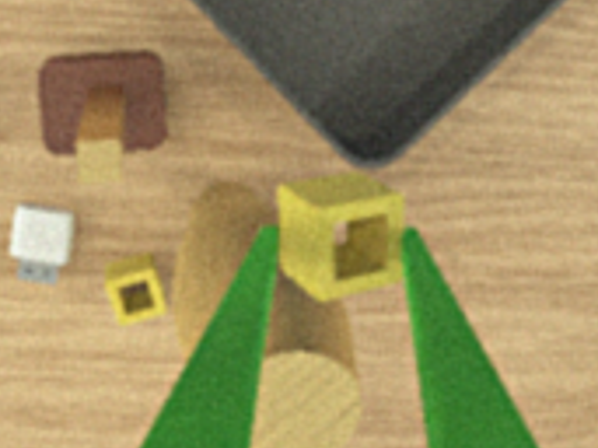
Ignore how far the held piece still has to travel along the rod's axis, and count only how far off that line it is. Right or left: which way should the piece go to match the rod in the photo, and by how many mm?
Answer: Left, 43.5 mm

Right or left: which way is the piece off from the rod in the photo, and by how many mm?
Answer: Right, 43.5 mm

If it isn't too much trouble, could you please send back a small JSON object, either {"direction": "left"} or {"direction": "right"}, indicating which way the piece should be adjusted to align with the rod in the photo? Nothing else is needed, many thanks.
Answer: {"direction": "left"}

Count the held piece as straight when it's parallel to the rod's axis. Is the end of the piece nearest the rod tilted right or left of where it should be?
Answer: left

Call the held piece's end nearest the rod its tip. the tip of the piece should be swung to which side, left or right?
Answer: right
